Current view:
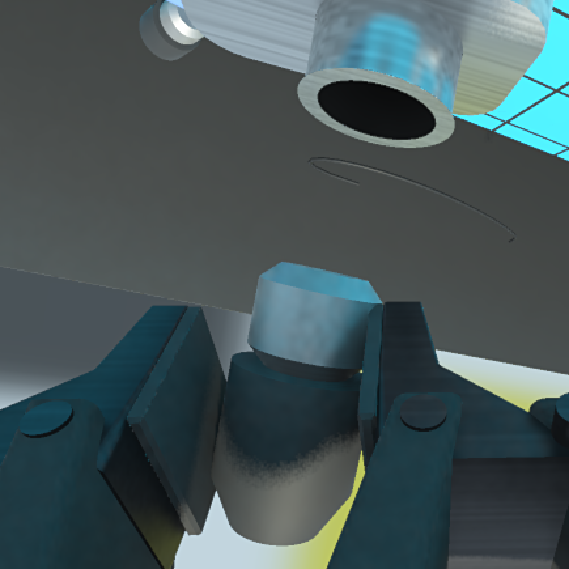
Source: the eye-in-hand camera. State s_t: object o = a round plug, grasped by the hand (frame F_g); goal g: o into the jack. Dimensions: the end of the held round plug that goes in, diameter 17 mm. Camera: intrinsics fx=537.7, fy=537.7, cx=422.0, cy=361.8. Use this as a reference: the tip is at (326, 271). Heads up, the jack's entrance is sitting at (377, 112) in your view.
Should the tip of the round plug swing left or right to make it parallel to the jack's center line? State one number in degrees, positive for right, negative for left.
-2
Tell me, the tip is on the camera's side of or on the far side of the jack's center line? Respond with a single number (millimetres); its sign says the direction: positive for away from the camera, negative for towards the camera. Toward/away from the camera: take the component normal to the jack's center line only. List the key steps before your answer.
Tip at (326, 271), jack at (377, 112)
Gap along the axis ≈ 24.7 mm
Pushed straight in, it lands at (357, 93)
Its miss has a component of 13.7 px towards the camera
Scale that way ≈ 3.18 px/mm
Offset = 13.7 / 3.18 = 4.3 mm
So: -4.3
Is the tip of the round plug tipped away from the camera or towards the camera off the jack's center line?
Towards
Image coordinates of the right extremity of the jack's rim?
(434, 127)
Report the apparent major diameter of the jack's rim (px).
122 px
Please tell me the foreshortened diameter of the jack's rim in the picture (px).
52 px
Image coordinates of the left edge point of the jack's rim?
(317, 97)
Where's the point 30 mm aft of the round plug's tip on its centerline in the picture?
(284, 475)
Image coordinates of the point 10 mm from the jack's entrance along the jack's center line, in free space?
(365, 180)
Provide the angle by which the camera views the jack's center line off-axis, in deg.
66 degrees
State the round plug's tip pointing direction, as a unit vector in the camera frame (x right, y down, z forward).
[0.23, -0.96, -0.15]
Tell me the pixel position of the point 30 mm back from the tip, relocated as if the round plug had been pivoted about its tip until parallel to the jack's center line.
(287, 487)
